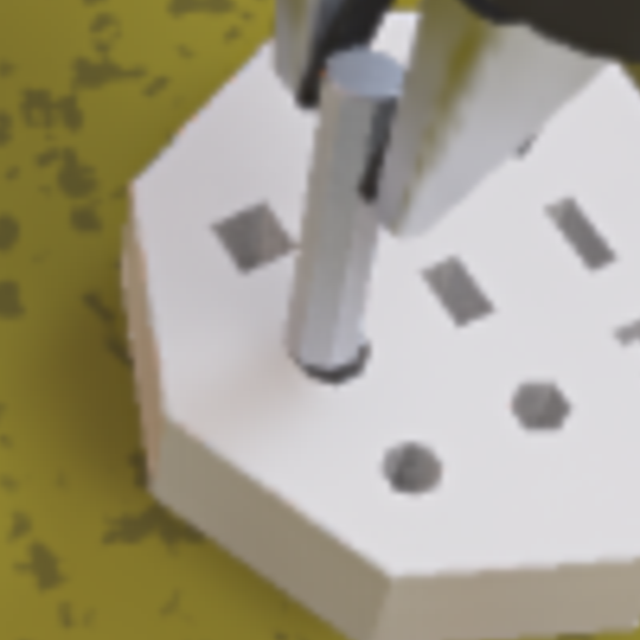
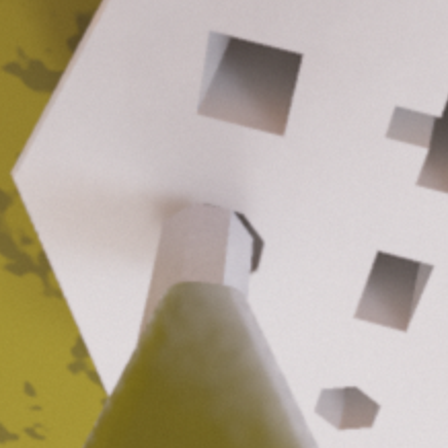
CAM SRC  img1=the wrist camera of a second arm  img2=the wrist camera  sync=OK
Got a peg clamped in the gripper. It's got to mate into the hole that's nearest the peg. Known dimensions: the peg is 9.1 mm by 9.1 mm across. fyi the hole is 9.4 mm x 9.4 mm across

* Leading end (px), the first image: (322, 343)
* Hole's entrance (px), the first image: (331, 350)
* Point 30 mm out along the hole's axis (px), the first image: (366, 216)
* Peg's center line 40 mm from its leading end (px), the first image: (364, 85)
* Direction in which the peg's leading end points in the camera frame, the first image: [-0.02, 0.69, 0.72]
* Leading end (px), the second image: (204, 245)
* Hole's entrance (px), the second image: (216, 245)
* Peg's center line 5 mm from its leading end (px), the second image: (201, 269)
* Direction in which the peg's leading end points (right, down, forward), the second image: [0.11, -0.63, 0.77]
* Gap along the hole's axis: 1.4 mm
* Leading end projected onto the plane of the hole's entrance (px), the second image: (208, 236)
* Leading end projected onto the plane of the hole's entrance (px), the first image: (320, 349)

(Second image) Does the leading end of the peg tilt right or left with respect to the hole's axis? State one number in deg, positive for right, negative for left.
-6

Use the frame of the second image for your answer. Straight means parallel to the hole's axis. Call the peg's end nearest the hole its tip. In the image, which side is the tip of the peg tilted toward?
Left

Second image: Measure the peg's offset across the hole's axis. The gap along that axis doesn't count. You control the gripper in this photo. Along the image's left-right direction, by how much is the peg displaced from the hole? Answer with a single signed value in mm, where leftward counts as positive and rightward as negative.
+1.2 mm

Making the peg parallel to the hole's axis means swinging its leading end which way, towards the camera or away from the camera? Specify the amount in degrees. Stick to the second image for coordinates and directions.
Towards, 15°
